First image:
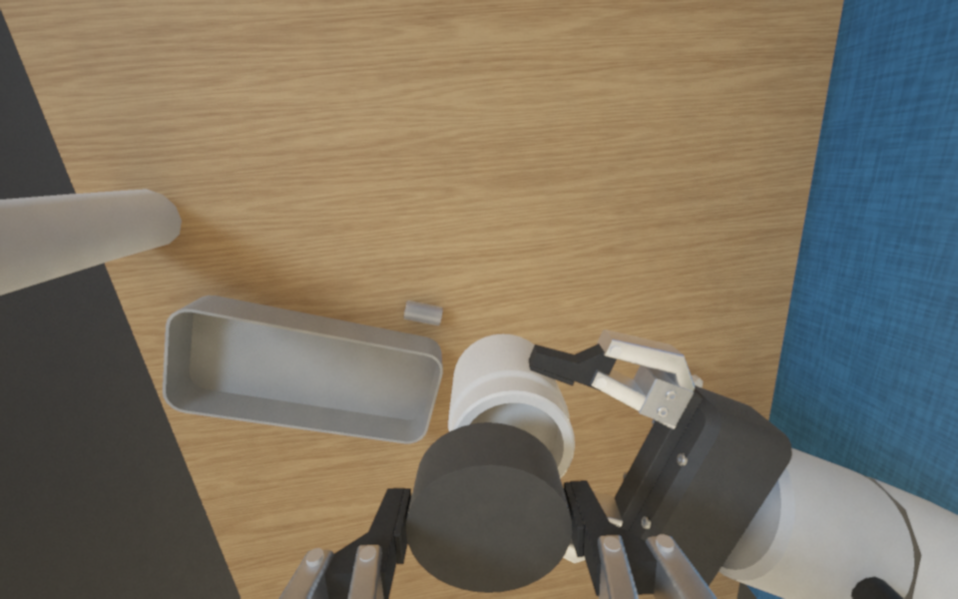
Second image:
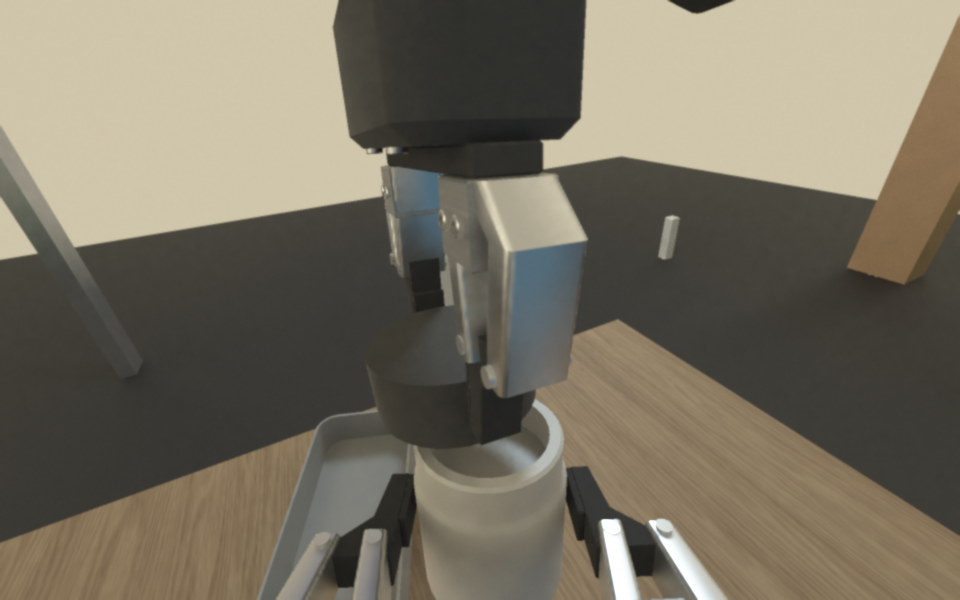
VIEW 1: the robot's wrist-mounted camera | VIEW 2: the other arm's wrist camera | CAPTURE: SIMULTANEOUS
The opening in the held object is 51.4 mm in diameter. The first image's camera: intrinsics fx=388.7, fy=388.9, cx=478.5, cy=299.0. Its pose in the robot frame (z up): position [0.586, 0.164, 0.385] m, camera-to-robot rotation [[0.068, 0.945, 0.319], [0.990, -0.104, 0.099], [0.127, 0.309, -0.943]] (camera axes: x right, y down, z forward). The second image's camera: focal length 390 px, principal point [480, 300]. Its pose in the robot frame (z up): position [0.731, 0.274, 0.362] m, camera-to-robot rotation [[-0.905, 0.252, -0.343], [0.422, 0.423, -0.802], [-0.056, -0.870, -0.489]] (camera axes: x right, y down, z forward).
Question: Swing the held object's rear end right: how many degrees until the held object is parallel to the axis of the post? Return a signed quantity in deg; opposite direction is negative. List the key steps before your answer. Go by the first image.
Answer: Leading end at [487, 482]
20 mm back along its center line: [488, 528]
If it were straight, that would be at [489, 525]
The difference has a component of 1.2 px left
At about 3.01 px/mm, that's 1.2 / 3.01 = 0.4 mm
Its rear end leans asin(0.4 / 20) = 1° that way, so its leading end points right
=> +1

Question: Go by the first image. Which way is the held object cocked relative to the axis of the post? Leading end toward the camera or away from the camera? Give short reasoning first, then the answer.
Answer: If it were straight, the held object would be seen about 40° from end-on
It's seen about 43° from end-on
Its rear end leans 43 - 40 = 3° away from the camera, so its leading end points toward the camera
=> Toward

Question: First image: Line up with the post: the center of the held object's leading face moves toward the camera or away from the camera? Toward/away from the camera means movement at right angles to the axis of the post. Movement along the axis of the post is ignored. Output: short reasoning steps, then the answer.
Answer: The first image: leading end at [487, 482], post at [512, 449]
The second image: leading end at [457, 392], post at [488, 429]
Let g be the gap along the axis, d the offset away from the first image's camera, and s the offset to the right in the first image
s ≈ -10.9 mm
In the first image it looks 10.7 mm out along the axis: 0.59 g + 0.81 d + 0.04 s = 10.7
In the second image it looks 12.8 mm out along the axis: 0.76 g - 0.28 d - 0.58 s = 12.8
Solving: g = 10.7 mm, d = 5.9 mm
=> Toward

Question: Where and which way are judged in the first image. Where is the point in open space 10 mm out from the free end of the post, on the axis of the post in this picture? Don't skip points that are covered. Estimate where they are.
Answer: [514, 465]

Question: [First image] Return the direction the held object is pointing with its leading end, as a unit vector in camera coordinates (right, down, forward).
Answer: [0.01, -0.31, 0.95]

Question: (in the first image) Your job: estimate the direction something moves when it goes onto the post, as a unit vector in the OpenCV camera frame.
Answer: [-0.01, -0.25, 0.97]

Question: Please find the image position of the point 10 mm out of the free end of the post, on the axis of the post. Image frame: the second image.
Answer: [487, 405]

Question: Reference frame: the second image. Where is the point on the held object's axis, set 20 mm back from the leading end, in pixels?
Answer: [450, 342]

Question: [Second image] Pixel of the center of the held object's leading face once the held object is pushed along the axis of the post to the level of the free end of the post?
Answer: [459, 417]

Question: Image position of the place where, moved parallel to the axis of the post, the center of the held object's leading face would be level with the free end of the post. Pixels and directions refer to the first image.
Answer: [486, 464]
